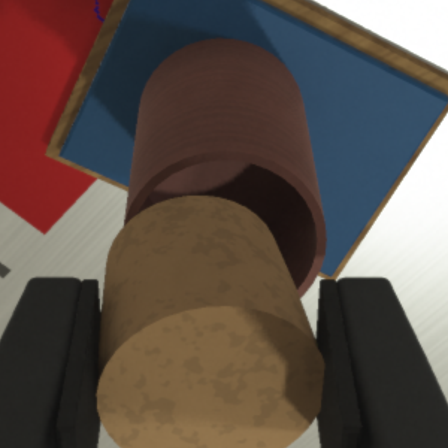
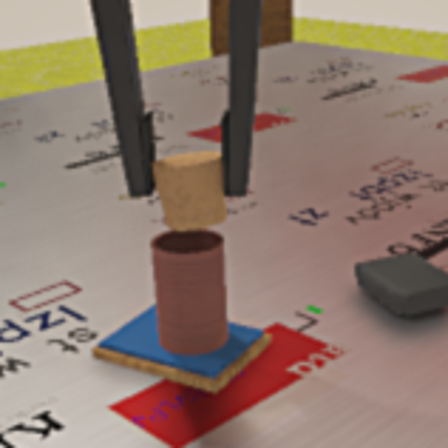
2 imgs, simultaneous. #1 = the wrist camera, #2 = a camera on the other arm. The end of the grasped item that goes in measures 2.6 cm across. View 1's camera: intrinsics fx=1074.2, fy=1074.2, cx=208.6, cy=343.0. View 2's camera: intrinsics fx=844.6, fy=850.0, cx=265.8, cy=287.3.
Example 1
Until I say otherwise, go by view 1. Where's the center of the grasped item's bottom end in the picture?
(192, 268)
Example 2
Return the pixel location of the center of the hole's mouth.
(224, 244)
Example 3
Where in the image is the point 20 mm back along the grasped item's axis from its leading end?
(208, 367)
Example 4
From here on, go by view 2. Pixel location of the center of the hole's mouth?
(187, 240)
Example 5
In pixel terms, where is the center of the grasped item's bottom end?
(197, 222)
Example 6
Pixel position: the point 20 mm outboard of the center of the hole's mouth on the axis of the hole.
(184, 192)
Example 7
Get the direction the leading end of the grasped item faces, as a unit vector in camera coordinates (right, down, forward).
[0.13, 0.94, 0.32]
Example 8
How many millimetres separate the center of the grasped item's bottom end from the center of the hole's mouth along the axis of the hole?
8 mm
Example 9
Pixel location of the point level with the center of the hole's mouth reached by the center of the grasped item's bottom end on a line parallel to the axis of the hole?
(198, 241)
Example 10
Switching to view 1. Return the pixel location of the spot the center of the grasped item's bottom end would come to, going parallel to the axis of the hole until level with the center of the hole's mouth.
(193, 237)
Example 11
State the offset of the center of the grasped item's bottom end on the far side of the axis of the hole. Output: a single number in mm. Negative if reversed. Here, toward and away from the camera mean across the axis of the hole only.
-1
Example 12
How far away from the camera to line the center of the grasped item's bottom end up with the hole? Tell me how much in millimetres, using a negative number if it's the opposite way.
1
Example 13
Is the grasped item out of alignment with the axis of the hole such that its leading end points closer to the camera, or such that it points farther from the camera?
closer
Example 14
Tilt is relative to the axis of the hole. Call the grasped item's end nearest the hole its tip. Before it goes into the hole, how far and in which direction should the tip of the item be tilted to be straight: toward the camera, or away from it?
6.3° away from the camera
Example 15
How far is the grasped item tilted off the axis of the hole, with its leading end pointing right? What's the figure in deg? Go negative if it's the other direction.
-6.3
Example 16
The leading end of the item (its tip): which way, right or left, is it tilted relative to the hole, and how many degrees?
Left, 6.3°
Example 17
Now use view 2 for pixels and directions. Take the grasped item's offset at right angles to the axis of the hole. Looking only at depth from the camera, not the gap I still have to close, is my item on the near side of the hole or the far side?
It's on the near side.
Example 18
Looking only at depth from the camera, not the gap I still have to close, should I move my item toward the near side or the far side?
Toward the far side.
